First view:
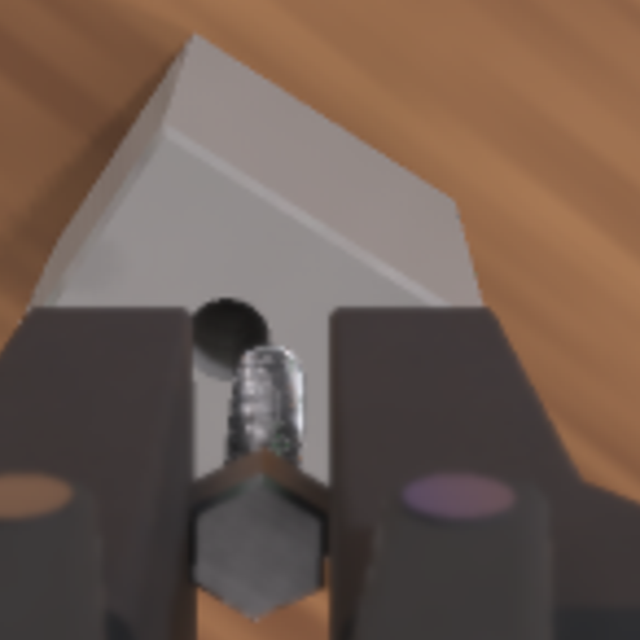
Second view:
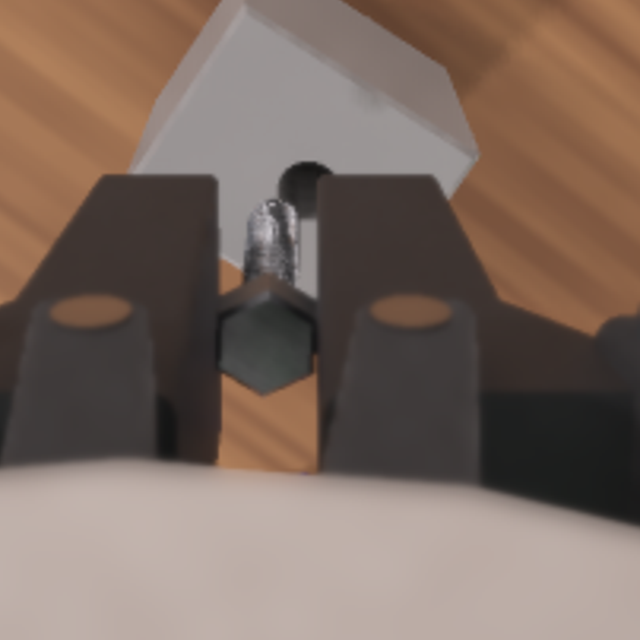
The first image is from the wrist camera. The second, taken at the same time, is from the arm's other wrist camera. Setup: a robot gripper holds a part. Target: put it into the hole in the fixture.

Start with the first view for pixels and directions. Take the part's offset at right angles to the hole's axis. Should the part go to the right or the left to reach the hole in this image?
The left
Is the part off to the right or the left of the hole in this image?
The right
